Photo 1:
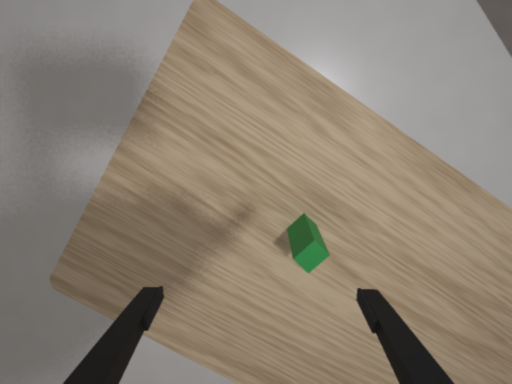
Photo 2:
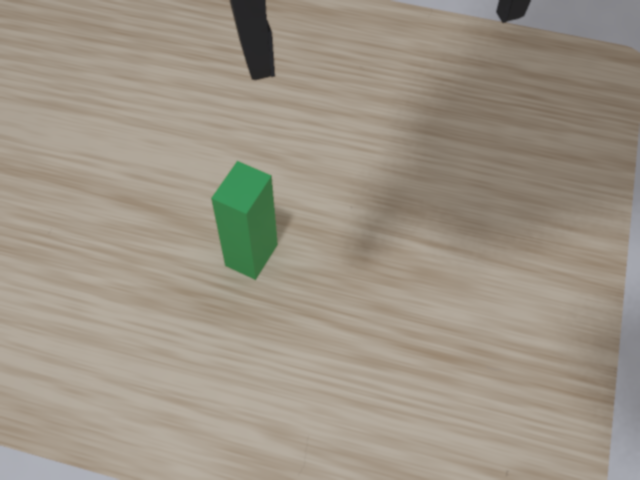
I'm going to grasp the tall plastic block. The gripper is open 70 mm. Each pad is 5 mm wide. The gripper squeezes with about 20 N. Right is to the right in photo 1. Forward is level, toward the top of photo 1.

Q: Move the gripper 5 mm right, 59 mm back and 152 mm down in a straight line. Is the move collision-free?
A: No
